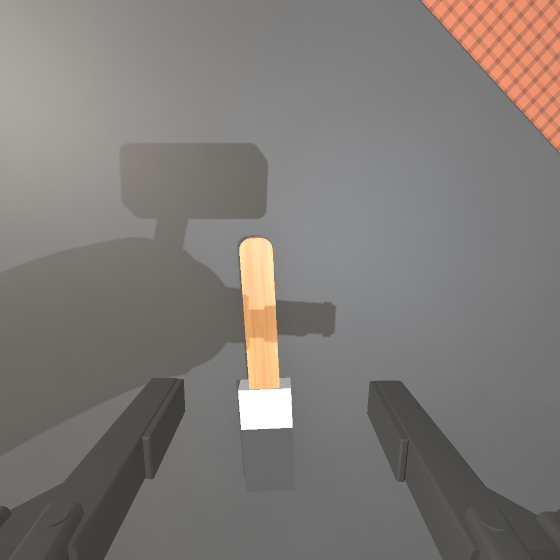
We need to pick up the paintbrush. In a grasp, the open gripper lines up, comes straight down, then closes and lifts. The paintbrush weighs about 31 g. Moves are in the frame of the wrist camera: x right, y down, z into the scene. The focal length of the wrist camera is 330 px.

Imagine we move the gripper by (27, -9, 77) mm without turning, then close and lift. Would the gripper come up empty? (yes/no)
yes

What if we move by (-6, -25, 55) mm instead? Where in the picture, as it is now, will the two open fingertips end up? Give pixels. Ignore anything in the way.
(204, 311) and (329, 313)

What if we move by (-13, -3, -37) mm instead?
(88, 434) and (354, 437)
